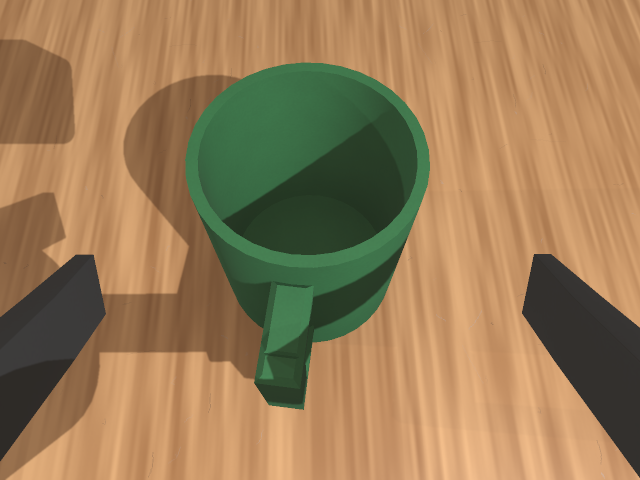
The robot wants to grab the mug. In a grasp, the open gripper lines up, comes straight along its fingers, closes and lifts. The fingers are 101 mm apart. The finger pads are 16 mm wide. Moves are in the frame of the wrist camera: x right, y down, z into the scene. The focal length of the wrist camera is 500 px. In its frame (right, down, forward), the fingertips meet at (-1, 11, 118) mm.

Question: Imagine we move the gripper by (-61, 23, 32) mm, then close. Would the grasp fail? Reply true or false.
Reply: true

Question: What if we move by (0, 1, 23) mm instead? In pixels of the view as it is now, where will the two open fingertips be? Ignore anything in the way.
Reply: (136, 280) and (493, 280)

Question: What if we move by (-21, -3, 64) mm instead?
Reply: (120, 260) and (398, 259)
